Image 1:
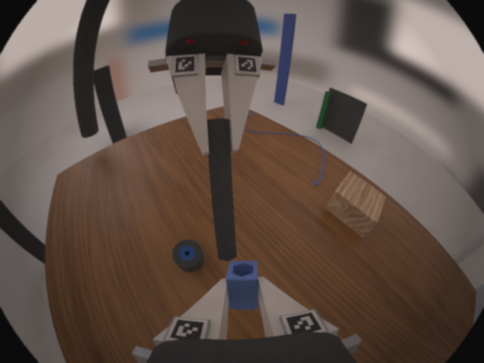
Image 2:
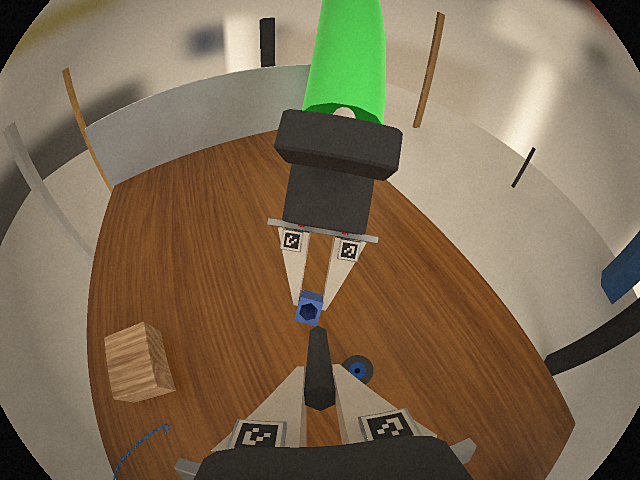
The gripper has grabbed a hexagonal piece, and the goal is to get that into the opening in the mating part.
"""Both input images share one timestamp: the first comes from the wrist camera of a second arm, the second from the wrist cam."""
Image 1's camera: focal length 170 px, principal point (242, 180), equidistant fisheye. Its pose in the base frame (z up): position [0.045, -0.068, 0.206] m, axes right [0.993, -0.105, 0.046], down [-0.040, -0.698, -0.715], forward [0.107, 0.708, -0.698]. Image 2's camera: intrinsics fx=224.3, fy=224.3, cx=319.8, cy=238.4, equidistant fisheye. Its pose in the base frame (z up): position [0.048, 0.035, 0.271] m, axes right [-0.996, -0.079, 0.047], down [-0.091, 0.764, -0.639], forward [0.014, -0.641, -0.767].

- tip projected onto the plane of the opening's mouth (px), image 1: (227, 256)
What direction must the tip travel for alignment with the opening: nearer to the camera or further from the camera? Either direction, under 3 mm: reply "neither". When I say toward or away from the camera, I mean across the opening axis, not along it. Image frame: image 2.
nearer
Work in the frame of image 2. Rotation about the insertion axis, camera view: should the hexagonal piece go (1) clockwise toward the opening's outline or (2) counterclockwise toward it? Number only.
1
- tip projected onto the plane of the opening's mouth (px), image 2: (318, 333)
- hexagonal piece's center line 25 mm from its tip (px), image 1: (224, 228)
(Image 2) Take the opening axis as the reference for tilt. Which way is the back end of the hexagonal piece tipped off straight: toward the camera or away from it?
The back end is tipped toward the camera.
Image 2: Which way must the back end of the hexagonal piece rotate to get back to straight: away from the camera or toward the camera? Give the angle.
Away from the camera, 5°
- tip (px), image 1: (227, 255)
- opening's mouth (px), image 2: (308, 311)
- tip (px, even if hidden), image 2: (318, 334)
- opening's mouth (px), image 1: (242, 269)
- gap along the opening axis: 0.8 mm
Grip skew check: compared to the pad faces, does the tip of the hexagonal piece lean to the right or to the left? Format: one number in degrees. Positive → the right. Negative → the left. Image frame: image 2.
+1
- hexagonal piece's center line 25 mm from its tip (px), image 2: (318, 343)
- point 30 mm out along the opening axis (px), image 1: (239, 231)
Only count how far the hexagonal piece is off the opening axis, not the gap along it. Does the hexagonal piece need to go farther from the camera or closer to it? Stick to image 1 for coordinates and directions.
Closer to the camera, by 19.8 mm.
